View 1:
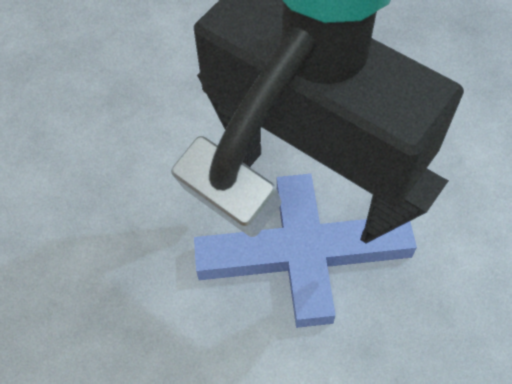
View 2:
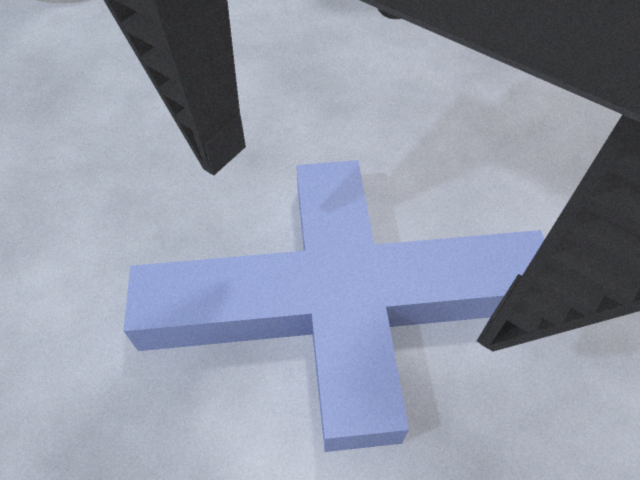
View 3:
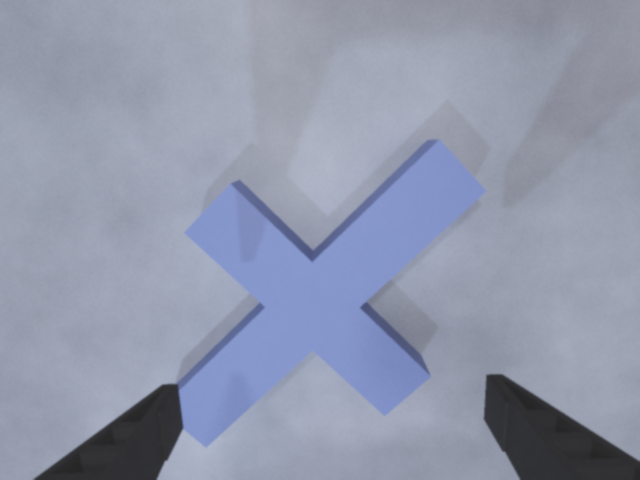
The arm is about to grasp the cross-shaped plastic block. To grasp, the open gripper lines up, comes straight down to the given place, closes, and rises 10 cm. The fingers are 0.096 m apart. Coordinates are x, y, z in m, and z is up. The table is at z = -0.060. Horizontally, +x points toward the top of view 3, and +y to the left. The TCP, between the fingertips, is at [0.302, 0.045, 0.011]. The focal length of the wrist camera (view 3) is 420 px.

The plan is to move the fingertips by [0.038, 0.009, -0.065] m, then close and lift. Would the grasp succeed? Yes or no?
No

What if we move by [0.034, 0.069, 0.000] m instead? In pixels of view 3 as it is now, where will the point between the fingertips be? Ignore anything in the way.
[100, 299]

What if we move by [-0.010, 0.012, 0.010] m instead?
[292, 451]
